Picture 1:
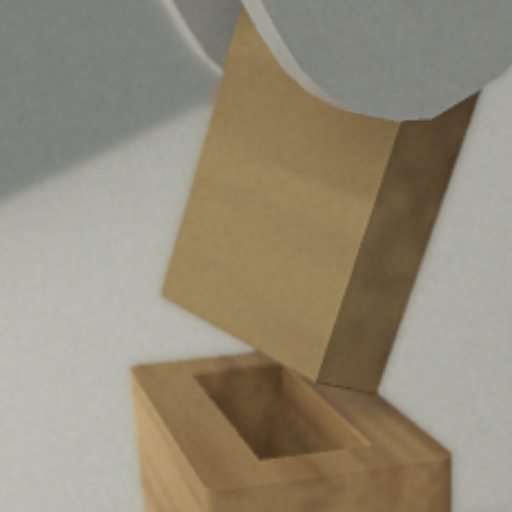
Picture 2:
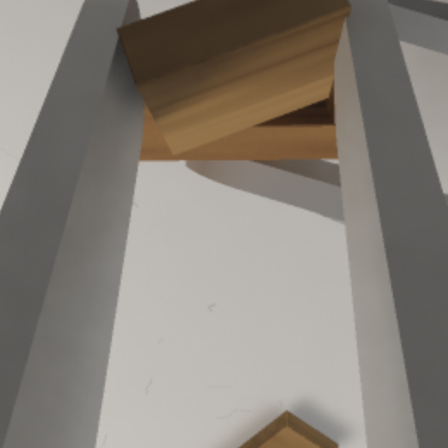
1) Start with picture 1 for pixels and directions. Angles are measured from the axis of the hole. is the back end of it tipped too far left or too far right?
right

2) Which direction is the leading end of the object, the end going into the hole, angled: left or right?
left

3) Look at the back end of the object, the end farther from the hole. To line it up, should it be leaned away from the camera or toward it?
Toward it

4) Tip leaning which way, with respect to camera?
Toward the camera.

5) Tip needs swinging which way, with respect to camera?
Away from the camera.

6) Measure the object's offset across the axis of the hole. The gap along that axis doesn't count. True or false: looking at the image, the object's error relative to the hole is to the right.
False

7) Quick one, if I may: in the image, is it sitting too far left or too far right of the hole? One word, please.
left
